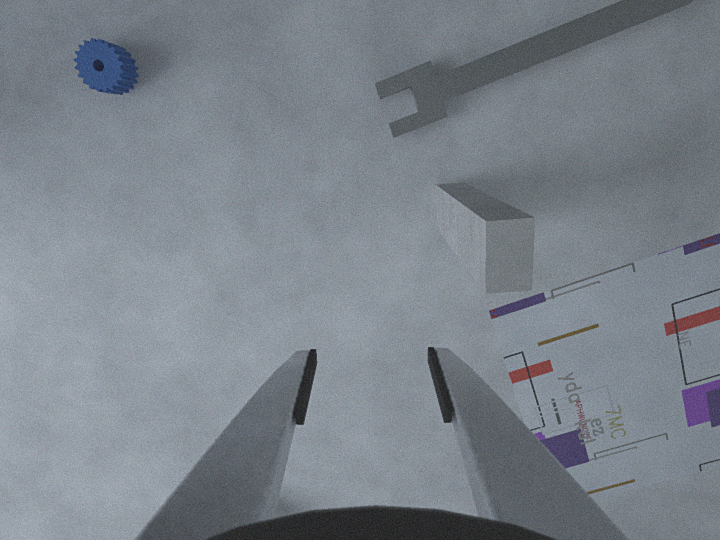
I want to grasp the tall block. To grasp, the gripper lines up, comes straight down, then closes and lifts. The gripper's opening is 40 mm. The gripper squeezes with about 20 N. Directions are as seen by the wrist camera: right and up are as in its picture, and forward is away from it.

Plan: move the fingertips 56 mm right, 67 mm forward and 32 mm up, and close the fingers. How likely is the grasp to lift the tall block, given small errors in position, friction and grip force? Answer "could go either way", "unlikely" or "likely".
could go either way
